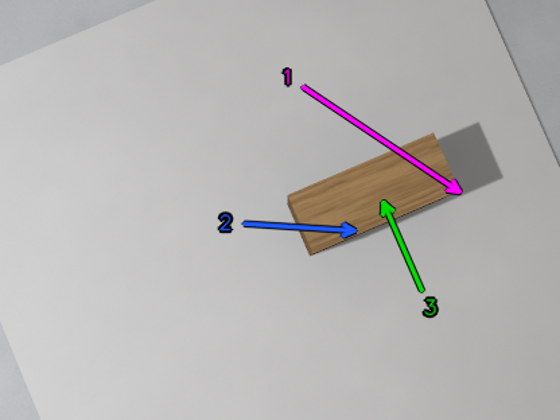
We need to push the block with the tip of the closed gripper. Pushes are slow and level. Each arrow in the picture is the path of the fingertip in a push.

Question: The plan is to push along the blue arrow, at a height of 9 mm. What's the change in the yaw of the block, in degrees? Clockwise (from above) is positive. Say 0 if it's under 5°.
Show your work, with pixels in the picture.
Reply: The push goes from (244, 223) to (354, 230).
In the picture, it goes mostly right.
The center of mass is at (368, 197).
The push's line passes below the center of mass.
Pushing right, below the center of mass, turns it counterclockwise.
Answer: -15
